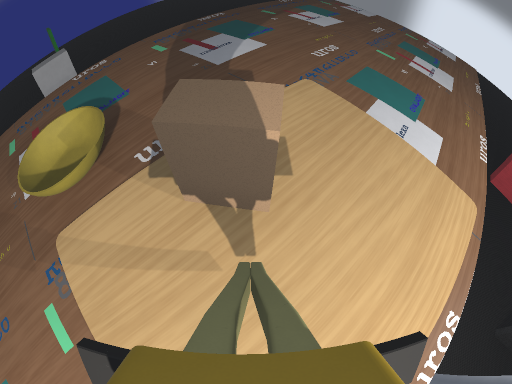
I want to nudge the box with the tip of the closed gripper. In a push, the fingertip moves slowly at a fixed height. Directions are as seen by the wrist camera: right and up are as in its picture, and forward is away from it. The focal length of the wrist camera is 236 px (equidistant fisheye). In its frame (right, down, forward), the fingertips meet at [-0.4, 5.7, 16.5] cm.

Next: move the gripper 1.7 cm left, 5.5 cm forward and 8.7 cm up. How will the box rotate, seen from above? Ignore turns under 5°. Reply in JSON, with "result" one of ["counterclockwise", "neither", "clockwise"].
{"result": "counterclockwise"}

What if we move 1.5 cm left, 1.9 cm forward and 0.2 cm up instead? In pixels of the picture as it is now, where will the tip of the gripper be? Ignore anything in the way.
[232, 260]

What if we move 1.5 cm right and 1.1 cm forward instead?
[270, 266]
